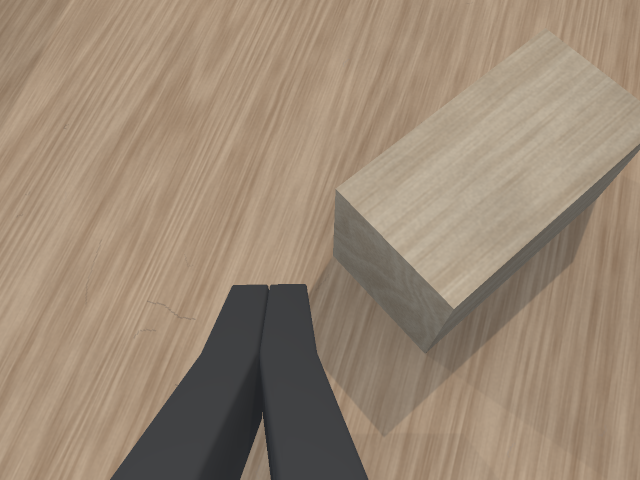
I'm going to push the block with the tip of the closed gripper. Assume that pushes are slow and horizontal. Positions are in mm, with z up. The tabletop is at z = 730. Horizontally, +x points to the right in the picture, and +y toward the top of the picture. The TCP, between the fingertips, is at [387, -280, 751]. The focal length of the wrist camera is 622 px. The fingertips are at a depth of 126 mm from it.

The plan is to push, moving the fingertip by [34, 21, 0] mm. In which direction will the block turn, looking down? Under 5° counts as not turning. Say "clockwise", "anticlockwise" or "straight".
straight

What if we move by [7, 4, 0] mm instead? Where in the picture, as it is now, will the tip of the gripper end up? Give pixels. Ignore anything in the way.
[303, 295]

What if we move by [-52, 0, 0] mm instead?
[14, 315]

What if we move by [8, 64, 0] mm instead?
[312, 62]

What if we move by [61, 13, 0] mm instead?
[561, 257]
